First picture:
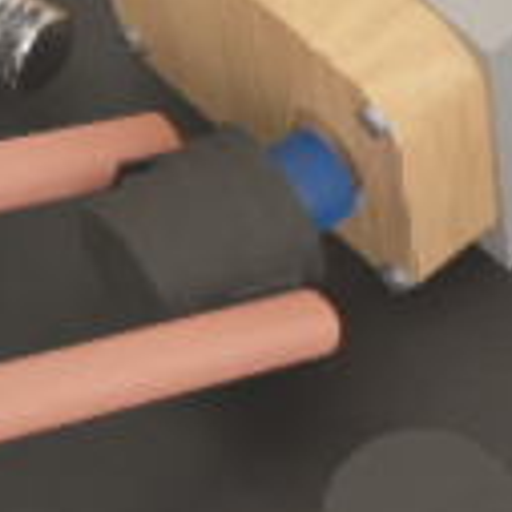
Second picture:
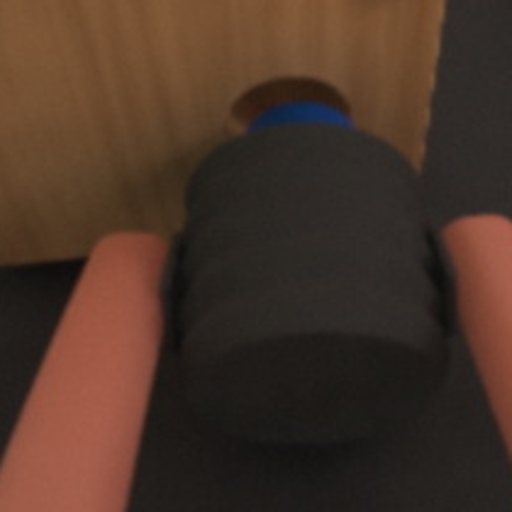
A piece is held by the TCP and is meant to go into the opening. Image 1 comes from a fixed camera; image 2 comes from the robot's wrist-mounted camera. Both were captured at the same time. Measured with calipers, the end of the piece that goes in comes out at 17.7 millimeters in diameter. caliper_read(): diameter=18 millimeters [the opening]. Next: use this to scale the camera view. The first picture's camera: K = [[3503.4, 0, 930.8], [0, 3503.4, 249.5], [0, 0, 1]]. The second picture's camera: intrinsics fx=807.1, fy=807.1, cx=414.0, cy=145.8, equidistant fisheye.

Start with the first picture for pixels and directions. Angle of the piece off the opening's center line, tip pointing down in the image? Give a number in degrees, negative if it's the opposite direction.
7
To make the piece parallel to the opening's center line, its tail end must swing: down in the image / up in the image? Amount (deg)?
down, 7°
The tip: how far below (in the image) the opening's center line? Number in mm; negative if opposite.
3.0
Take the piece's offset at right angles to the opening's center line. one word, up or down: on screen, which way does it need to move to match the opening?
up
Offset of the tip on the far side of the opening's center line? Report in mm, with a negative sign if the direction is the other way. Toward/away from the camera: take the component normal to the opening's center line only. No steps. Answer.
1.8
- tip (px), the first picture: [327, 170]
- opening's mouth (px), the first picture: [326, 149]
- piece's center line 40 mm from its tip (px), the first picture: [135, 283]
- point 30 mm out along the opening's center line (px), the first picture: [195, 249]
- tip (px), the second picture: [301, 142]
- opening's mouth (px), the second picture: [287, 122]
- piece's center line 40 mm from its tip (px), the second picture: [314, 387]
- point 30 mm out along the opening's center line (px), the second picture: [319, 298]
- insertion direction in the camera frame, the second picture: [-0.23, -0.75, 0.62]
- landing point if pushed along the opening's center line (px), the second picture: [299, 134]
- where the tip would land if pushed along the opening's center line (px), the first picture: [334, 165]
